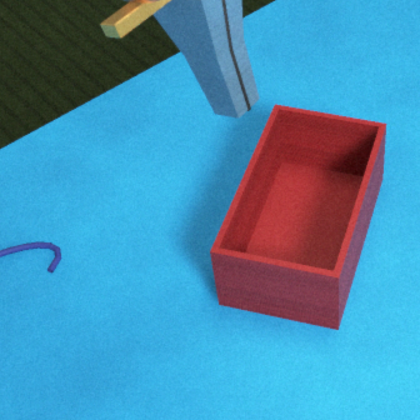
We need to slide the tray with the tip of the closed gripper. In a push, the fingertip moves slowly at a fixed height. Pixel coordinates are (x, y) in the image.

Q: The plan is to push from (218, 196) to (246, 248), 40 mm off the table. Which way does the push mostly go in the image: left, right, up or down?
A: down

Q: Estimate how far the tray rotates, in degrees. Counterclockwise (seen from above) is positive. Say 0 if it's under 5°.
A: 17
